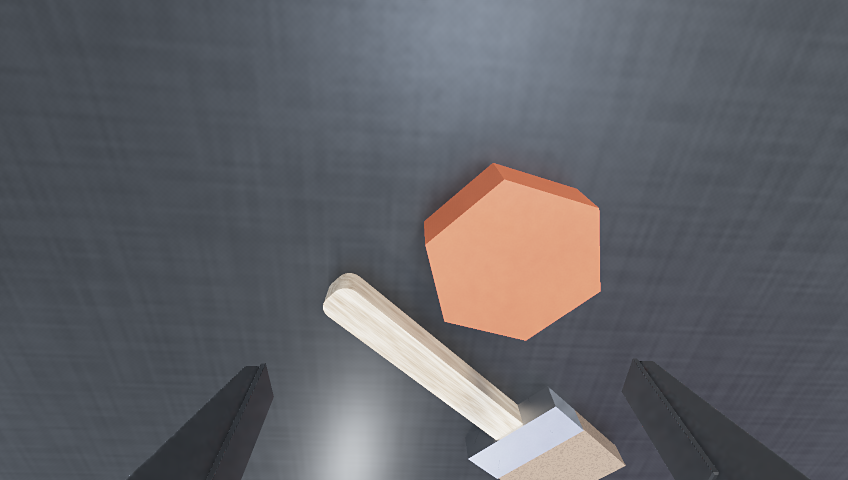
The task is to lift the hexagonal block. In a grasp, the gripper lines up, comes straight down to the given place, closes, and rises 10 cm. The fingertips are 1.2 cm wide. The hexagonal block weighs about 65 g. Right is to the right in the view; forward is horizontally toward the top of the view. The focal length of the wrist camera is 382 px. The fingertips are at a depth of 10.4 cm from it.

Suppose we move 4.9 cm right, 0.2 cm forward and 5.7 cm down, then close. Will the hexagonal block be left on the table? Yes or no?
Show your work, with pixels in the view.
Open fingertips: (438, 264) and (675, 262)
Their height above the table: 1.3 cm
Way in: a finger hits the hexagonal block at (436, 287).
Answer: Yes

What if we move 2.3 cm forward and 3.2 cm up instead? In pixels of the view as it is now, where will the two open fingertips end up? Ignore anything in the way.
(181, 430) and (750, 420)

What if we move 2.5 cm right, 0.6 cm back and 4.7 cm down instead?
(379, 294) and (626, 292)

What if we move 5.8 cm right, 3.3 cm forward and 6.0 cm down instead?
(465, 186) and (718, 186)
